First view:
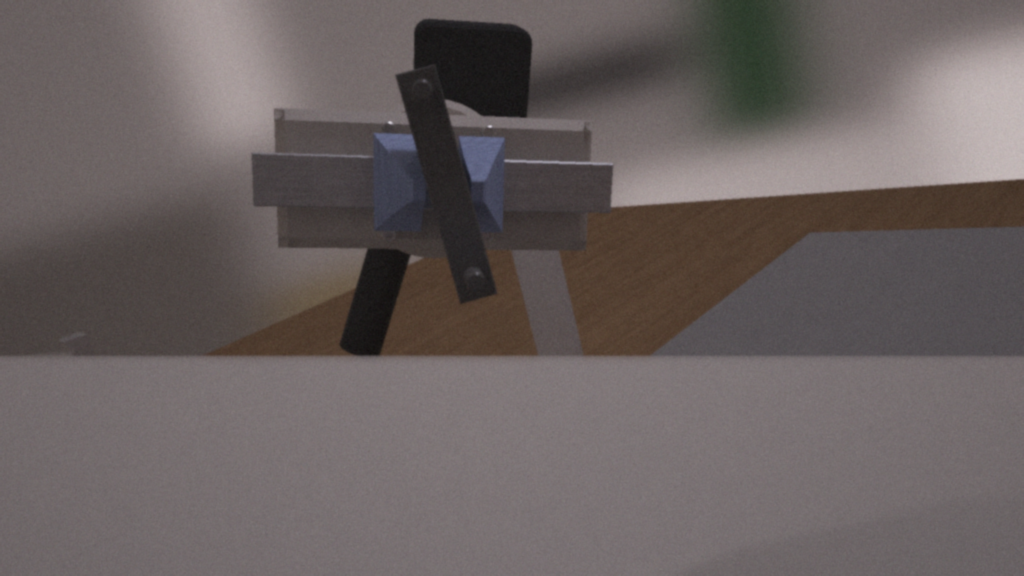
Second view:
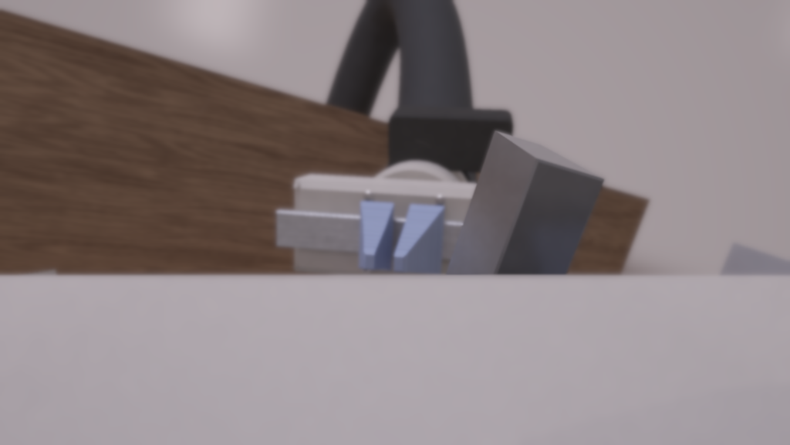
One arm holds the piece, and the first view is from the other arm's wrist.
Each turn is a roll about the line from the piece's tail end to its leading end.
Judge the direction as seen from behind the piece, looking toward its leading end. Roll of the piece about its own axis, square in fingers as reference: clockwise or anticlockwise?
Clockwise
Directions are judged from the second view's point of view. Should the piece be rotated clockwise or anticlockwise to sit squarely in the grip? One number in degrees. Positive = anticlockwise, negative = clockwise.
16
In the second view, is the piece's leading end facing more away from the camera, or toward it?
Away
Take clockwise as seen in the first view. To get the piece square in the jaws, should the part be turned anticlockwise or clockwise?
Clockwise
